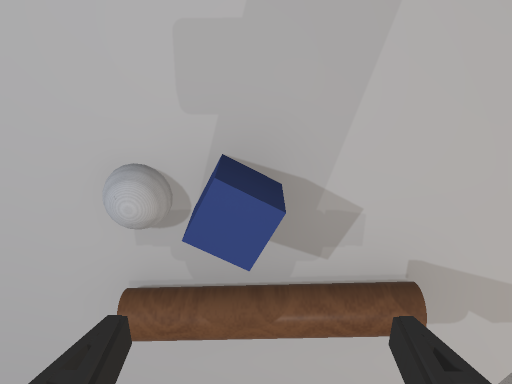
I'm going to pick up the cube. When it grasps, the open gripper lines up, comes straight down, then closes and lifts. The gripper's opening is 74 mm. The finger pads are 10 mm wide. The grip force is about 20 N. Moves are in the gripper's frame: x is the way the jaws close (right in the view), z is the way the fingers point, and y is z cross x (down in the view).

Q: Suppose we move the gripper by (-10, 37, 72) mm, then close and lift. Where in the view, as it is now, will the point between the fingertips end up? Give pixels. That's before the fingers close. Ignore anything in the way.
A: (240, 283)

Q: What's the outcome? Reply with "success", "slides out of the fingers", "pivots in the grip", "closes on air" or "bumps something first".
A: closes on air

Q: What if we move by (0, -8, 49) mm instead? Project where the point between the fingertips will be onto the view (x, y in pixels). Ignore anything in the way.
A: (259, 223)

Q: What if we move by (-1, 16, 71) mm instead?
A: (258, 247)

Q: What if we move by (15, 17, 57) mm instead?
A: (293, 265)
